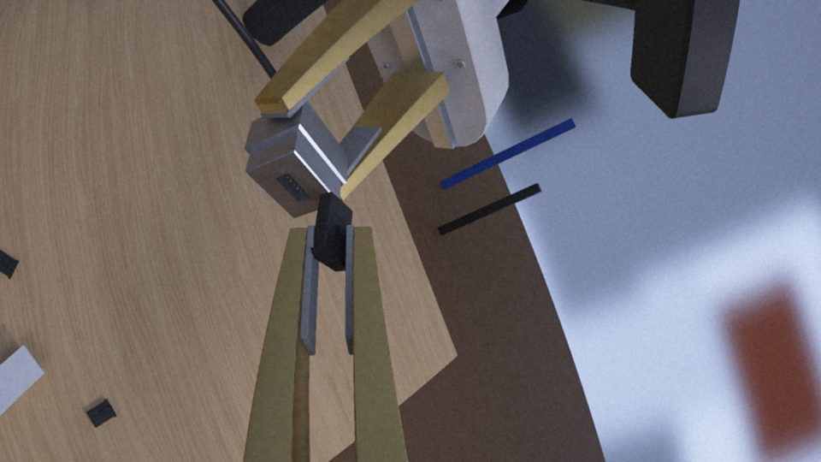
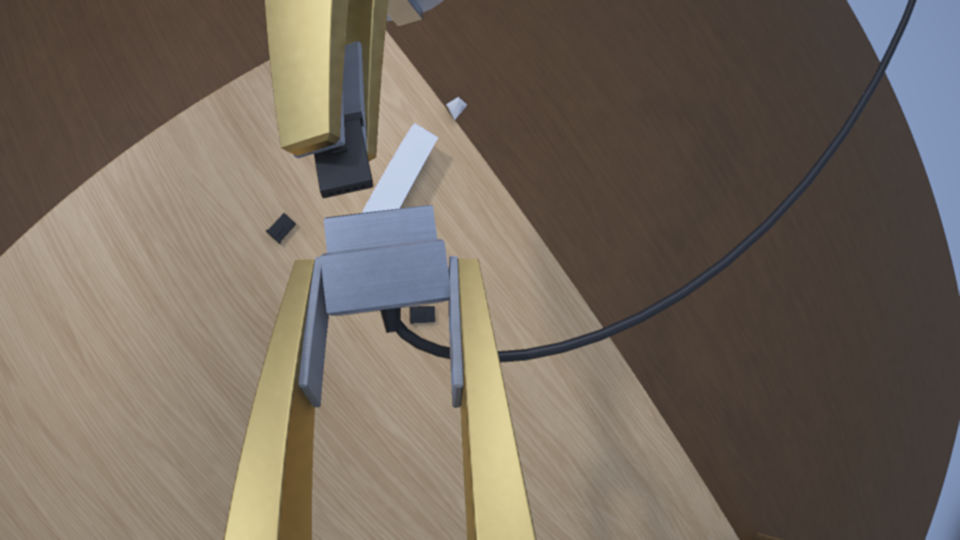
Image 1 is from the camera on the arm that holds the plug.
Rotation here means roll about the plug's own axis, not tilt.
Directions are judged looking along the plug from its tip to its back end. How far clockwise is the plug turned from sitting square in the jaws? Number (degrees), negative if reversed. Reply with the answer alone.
27
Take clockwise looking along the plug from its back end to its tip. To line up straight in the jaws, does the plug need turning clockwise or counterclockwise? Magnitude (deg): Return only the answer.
27° clockwise
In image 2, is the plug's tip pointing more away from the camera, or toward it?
Toward
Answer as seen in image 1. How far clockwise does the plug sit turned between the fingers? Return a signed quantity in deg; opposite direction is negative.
-27
